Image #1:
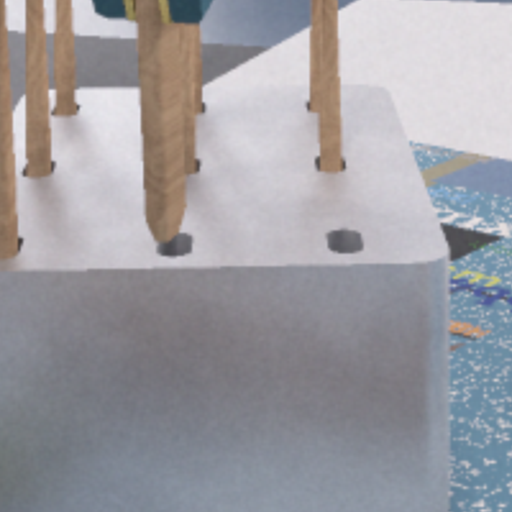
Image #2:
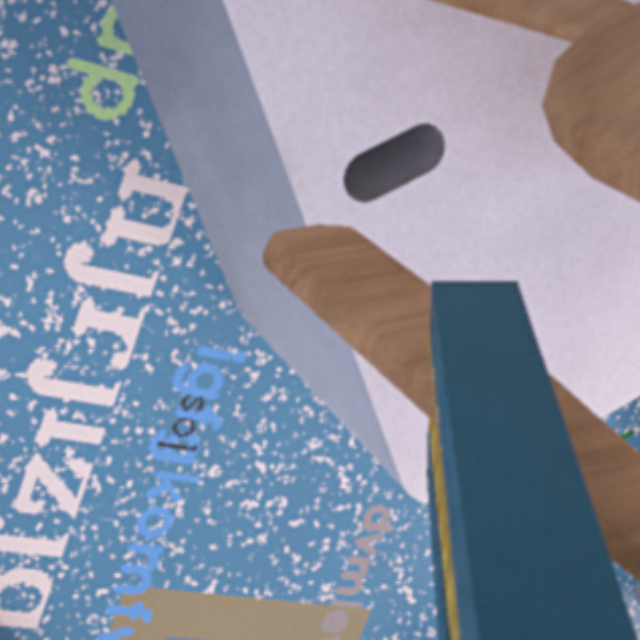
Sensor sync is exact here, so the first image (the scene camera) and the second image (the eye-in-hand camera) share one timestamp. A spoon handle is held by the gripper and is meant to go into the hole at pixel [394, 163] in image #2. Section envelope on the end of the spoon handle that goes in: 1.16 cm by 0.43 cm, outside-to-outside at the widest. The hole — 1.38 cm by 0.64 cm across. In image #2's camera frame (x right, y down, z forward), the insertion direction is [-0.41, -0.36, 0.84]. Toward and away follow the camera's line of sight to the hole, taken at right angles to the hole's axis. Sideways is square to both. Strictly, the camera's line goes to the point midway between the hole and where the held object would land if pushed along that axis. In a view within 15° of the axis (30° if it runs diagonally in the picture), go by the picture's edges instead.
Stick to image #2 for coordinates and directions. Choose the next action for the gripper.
Roll the spoon handle 19° counterclockwise, as seen from its rear end. Shift the spoon handle 13.5 mm up in the image and 8.4 mm away from the camera. Then guide it straight in.
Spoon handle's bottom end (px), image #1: [167, 236]
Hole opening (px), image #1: [174, 244]
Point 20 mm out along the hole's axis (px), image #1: [173, 136]
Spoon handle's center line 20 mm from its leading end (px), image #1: [162, 122]
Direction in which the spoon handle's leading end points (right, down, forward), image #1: [0.03, 0.99, 0.11]
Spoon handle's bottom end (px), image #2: [298, 238]
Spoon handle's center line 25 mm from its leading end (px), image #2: [395, 318]
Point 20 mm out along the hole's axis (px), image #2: [477, 217]
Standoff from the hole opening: 6.7 mm
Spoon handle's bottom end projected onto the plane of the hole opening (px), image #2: [276, 218]
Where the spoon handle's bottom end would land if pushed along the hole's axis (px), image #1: [167, 273]
